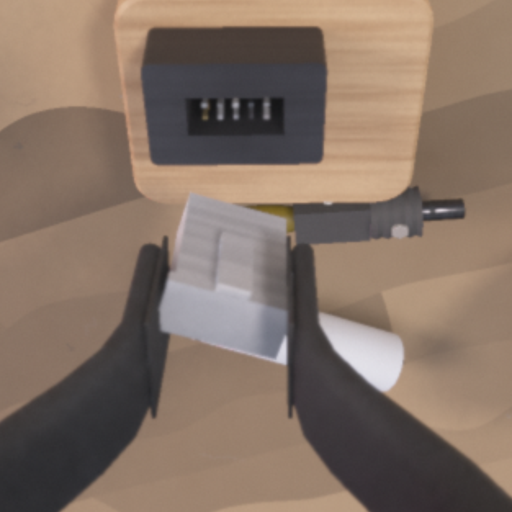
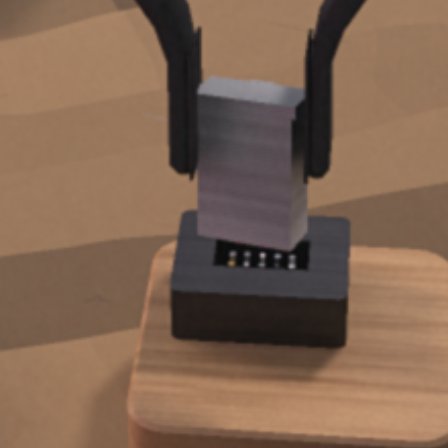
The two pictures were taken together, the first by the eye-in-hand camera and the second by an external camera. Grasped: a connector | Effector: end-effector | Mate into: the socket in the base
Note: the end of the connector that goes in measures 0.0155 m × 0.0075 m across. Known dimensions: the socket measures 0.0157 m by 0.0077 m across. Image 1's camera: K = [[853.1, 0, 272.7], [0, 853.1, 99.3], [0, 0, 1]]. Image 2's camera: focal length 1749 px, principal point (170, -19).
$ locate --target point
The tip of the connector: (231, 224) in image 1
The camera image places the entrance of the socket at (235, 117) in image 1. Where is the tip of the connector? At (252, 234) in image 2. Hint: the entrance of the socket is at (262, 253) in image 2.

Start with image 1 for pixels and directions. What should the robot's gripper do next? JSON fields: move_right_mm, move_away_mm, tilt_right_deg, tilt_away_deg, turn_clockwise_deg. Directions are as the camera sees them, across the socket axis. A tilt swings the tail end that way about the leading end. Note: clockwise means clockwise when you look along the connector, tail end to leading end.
{"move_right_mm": 0.1, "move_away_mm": -11.3, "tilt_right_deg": 2, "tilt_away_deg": 14, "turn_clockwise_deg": -18}
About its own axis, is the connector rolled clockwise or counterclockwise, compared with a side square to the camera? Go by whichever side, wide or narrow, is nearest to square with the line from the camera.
Clockwise
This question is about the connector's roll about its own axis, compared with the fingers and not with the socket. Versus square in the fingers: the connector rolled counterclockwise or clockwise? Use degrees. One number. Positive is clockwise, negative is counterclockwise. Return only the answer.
18
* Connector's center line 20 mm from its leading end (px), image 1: (225, 303)
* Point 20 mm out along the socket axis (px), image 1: (233, 205)
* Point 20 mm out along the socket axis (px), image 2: (261, 155)
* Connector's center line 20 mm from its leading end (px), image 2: (252, 114)
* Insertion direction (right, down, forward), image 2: [0.03, 0.86, 0.51]
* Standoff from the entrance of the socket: 13 mm
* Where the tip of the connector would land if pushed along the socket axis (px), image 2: (253, 298)
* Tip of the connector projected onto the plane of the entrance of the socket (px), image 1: (233, 168)
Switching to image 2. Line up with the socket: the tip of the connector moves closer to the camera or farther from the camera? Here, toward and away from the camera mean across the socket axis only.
Farther
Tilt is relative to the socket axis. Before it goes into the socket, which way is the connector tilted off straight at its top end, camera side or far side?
Far side
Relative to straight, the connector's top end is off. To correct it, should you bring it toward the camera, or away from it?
toward
